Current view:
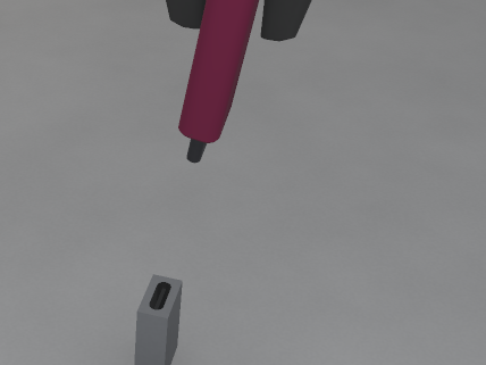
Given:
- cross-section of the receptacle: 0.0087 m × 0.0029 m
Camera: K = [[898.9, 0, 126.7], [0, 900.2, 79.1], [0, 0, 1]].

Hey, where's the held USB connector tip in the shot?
(197,149)

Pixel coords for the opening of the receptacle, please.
(160,295)

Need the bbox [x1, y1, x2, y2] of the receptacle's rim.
[149, 281, 171, 309]

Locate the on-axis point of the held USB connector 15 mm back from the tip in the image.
(213,80)

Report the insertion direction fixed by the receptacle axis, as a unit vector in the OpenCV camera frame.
[-0.04, 0.90, 0.44]

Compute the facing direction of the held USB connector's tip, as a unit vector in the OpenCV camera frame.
[-0.14, 0.80, 0.58]

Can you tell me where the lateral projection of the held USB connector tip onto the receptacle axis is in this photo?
(170,134)

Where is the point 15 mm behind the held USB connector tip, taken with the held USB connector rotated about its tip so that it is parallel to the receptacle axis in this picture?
(203,72)

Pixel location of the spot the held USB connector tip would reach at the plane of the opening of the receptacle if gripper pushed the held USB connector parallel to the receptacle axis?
(184,313)

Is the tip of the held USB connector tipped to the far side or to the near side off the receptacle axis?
far side

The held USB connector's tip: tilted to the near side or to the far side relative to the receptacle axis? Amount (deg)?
far side, 9 deg

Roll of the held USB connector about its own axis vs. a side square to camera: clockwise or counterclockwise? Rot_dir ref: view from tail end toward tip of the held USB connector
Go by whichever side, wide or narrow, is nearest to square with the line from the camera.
clockwise

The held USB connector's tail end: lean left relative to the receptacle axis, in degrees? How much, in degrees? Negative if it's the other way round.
-7

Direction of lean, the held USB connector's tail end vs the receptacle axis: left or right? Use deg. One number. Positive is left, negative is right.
-7

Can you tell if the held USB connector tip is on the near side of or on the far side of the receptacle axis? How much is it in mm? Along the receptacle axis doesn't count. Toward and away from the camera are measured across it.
near side, 5 mm

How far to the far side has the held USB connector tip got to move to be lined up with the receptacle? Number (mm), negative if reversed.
5
